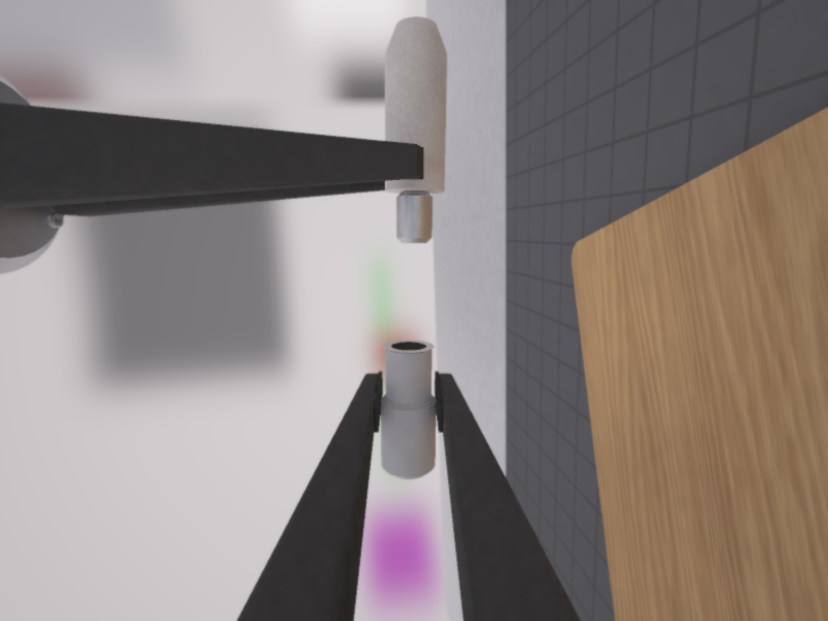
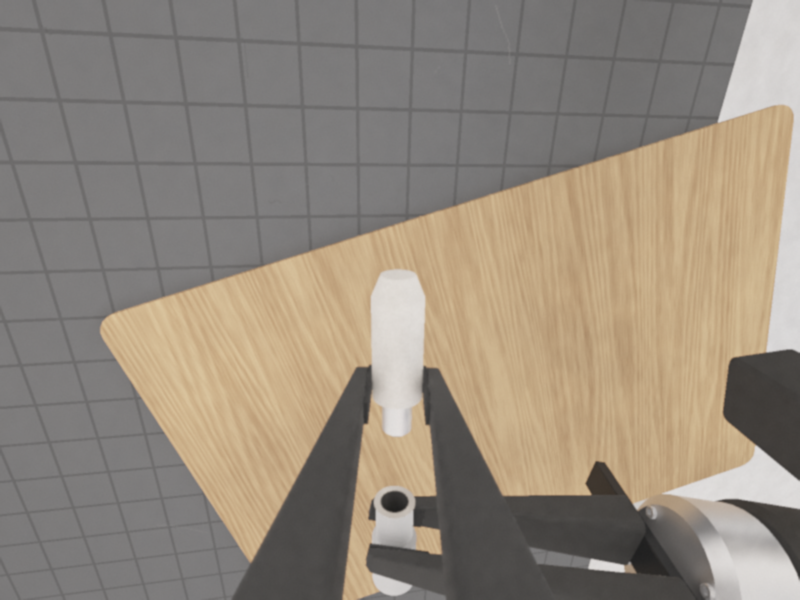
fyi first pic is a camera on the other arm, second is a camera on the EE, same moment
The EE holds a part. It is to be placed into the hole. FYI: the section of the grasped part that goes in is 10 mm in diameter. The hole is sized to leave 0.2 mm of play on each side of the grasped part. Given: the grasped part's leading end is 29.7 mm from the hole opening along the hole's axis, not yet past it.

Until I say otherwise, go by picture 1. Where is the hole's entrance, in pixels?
(408, 346)
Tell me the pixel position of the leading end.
(414, 243)
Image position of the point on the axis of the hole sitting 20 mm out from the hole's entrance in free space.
(409, 277)
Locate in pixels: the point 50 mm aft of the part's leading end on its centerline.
(416, 48)
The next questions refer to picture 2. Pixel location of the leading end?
(396, 430)
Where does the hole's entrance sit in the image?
(394, 501)
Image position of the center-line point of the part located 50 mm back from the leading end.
(398, 291)
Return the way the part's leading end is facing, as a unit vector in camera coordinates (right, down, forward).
[-0.01, 0.94, 0.34]
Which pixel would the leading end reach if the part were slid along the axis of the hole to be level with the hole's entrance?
(396, 498)
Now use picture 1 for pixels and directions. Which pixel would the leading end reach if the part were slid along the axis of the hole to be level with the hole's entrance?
(413, 346)
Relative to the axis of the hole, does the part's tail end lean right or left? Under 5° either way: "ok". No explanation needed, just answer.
ok
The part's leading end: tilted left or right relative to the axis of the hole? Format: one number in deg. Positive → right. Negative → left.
0
